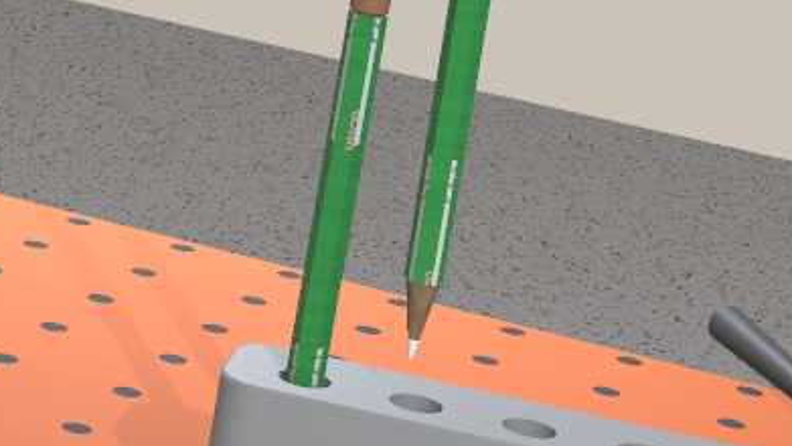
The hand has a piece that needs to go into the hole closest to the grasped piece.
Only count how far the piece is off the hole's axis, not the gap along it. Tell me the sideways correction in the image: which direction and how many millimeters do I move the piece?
Right, 3.1 mm

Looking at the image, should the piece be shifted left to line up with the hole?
No

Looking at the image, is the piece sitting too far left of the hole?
Yes

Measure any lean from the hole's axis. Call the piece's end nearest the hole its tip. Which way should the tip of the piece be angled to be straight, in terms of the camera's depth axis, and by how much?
Away from the camera, 2°

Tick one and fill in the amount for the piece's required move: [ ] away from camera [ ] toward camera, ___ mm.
Away from camera, 4.4 mm

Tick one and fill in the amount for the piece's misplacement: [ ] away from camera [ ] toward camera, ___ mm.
Toward camera, 4.4 mm

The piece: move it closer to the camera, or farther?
Farther
